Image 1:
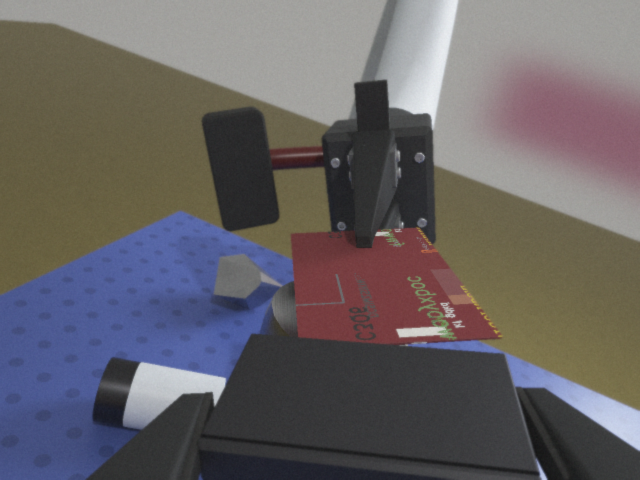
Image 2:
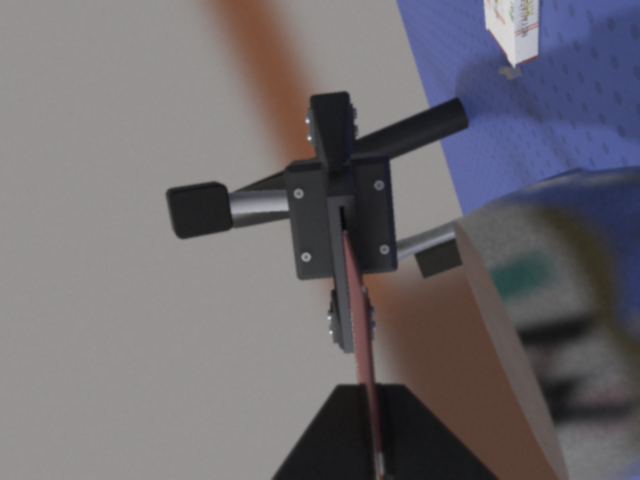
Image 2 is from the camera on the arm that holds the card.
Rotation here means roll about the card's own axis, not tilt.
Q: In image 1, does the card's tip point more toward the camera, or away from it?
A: toward
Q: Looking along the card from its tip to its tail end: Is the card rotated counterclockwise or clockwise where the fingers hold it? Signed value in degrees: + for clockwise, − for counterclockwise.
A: +5
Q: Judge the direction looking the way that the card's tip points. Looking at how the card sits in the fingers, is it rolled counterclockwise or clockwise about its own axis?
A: counterclockwise
